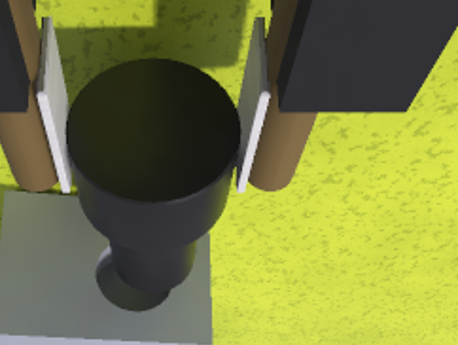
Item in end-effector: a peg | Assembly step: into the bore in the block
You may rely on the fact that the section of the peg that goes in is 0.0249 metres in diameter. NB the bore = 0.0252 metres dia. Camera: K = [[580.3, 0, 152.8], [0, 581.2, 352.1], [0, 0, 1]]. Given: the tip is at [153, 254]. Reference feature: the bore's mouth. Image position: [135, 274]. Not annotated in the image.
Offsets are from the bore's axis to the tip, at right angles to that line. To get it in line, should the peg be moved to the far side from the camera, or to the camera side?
To the camera side, 2.3 mm.
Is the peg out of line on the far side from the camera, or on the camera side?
On the far side from the camera, 2.3 mm.
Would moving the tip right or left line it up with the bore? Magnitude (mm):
3.3 mm left
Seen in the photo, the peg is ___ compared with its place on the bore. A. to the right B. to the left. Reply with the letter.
A
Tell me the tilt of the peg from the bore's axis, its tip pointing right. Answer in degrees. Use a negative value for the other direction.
9
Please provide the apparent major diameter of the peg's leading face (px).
83
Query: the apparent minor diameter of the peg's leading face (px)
74
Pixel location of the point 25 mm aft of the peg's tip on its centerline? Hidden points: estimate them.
[153, 210]
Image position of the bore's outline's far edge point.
[146, 241]
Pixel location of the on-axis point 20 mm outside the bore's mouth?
[144, 245]
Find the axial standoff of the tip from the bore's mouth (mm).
12.3
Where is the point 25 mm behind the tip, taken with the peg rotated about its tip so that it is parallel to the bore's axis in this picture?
[168, 211]
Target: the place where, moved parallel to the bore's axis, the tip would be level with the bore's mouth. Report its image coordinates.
[147, 271]
